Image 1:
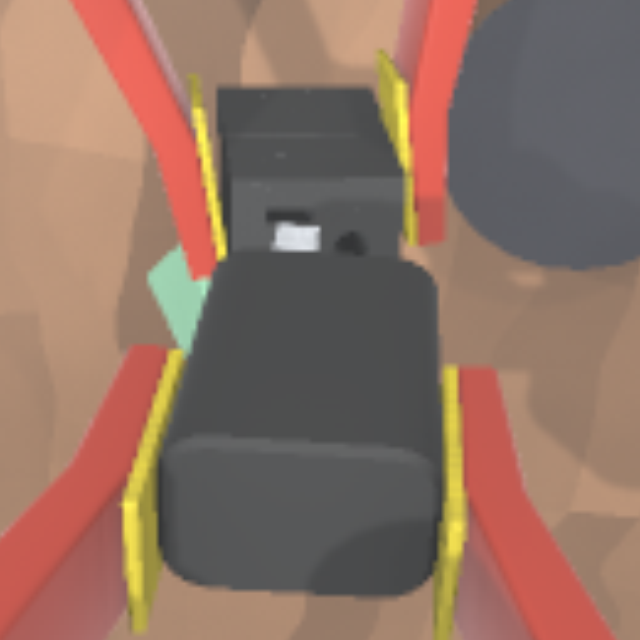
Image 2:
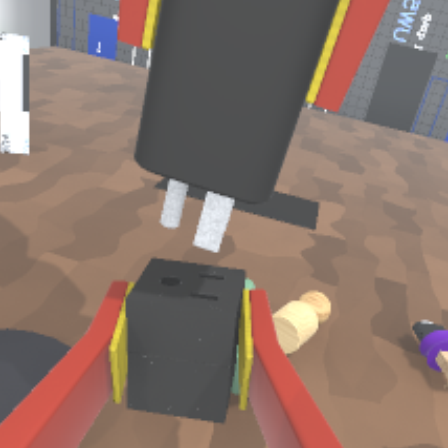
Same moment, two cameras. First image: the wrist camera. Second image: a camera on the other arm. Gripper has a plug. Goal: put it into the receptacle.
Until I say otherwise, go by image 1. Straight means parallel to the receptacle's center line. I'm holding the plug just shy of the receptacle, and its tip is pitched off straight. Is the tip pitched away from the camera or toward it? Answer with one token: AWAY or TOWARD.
AWAY

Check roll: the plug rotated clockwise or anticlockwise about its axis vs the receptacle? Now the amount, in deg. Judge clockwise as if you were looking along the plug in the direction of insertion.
0°

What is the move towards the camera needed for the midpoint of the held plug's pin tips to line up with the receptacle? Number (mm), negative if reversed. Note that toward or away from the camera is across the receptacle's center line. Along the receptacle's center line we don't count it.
-8

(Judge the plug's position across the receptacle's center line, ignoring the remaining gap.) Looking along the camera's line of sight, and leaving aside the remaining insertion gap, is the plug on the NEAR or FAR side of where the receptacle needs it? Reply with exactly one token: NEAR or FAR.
NEAR

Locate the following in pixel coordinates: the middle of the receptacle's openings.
(317, 249)

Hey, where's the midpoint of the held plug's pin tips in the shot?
(329, 266)

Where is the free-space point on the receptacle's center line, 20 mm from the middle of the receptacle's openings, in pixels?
(333, 312)

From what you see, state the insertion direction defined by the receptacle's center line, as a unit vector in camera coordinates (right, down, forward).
[-0.18, -0.59, 0.79]

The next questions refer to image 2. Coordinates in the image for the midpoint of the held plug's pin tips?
(190, 231)

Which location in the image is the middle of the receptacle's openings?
(190, 283)

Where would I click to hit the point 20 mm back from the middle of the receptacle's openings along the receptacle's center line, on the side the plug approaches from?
(194, 216)

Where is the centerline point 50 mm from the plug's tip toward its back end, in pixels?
(247, 17)

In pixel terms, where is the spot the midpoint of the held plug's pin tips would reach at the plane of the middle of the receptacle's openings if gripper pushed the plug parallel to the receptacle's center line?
(187, 296)

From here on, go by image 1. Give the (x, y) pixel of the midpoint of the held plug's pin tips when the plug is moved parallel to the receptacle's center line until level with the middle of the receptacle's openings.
(314, 208)
